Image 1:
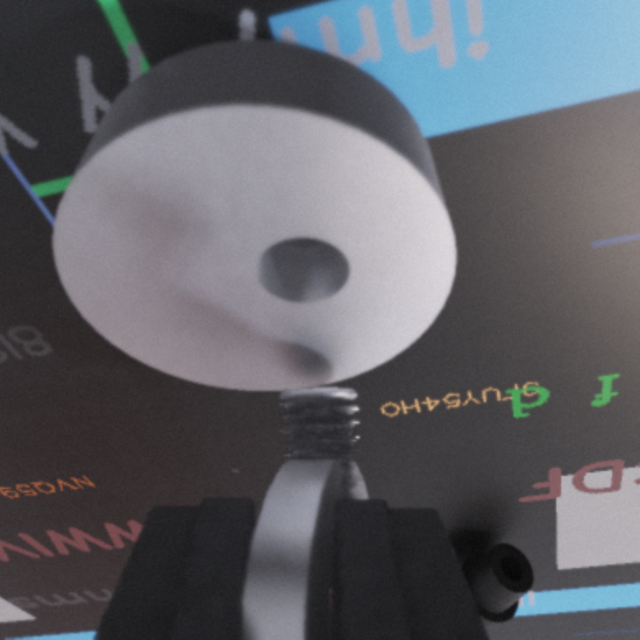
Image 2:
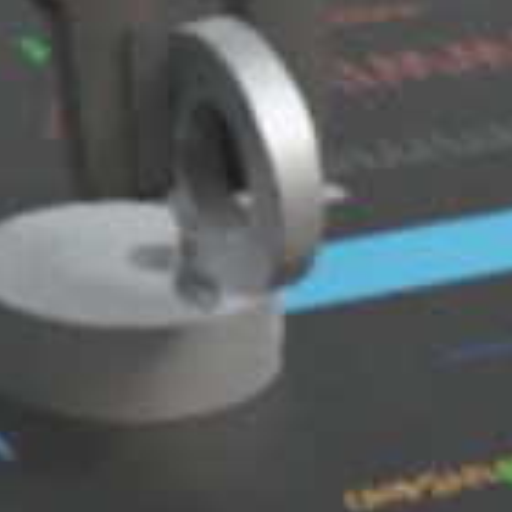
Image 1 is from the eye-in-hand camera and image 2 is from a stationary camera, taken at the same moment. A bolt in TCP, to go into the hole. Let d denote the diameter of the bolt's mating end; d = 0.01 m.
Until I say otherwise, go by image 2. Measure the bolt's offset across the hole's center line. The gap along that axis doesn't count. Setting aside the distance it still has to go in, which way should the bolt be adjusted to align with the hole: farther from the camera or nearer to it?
Farther
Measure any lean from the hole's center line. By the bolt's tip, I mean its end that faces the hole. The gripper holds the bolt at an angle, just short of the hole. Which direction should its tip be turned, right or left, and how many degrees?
Right, 7.2 degrees
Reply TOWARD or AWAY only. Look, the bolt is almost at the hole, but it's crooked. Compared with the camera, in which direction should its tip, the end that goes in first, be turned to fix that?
TOWARD
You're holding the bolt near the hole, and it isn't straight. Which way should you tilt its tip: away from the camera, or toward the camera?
toward
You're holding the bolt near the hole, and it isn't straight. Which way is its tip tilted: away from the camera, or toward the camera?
away
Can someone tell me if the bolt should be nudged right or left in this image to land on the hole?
It should be nudged left.
